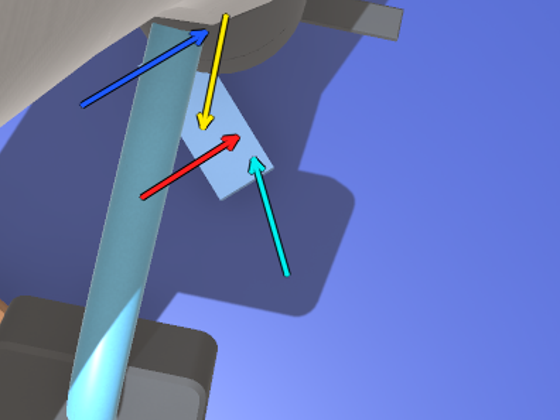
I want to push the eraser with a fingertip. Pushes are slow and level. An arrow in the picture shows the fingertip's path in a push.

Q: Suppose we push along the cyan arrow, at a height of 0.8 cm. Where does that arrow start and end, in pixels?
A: From (287, 274) to (253, 159)

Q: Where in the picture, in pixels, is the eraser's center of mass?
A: (206, 118)

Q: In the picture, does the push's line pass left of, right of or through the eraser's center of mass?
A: Right of it

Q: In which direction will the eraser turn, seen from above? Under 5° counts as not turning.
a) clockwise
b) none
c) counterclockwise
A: c
